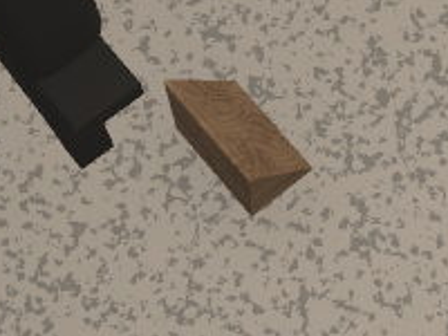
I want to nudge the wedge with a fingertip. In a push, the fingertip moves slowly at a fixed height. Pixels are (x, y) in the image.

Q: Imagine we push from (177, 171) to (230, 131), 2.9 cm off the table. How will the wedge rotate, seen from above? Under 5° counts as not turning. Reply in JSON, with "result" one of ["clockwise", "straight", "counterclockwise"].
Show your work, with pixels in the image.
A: In the image, it goes mostly right.
The center of mass is at (233, 142). Projected to the push's height, it's at (232, 129).
The push's line passes through the center of mass.
Pushing right, through the center of mass, slides it with almost no turn.
Answer: {"result": "straight"}
